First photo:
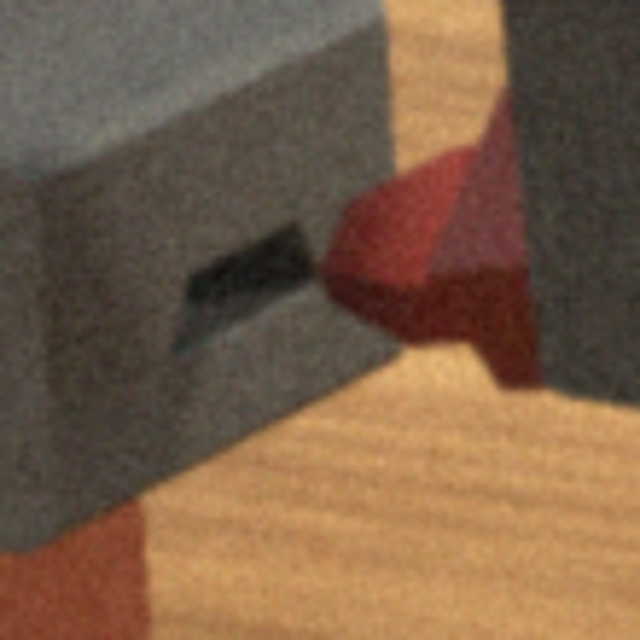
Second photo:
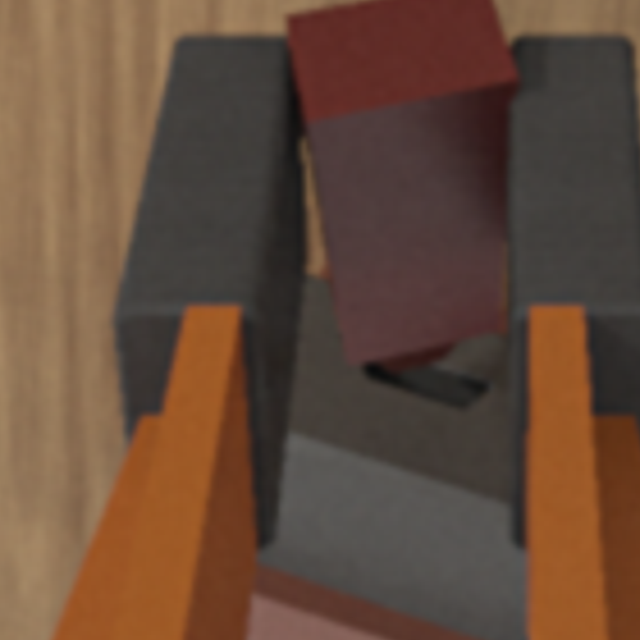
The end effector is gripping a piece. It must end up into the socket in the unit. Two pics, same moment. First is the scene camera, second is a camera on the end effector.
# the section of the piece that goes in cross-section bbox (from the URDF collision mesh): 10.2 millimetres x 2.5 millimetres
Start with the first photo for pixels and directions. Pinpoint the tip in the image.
[341, 245]
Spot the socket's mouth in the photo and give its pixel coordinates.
[245, 286]
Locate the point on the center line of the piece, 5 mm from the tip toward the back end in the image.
[445, 235]
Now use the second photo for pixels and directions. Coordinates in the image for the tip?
[416, 360]
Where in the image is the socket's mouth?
[421, 377]
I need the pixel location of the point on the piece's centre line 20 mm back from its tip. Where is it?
[408, 213]
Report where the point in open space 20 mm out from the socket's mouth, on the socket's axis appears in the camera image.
[441, 199]
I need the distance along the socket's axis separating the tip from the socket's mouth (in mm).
4.8
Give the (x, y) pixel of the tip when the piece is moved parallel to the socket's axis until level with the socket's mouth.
[412, 400]
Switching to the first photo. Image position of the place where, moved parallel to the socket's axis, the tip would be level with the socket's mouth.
[242, 232]
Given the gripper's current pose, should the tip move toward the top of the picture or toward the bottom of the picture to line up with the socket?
down
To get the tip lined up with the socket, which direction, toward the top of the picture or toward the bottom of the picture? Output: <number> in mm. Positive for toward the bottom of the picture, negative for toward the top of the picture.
+2.2
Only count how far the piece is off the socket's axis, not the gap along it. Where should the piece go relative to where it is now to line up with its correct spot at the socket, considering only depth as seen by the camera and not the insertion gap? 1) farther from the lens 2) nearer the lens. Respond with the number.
1
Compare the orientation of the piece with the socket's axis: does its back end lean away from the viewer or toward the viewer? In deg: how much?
1 degree toward
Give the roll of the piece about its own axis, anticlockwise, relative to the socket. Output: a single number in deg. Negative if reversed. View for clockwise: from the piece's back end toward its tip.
+32
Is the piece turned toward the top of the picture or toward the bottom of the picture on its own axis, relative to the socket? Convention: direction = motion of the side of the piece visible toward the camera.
down
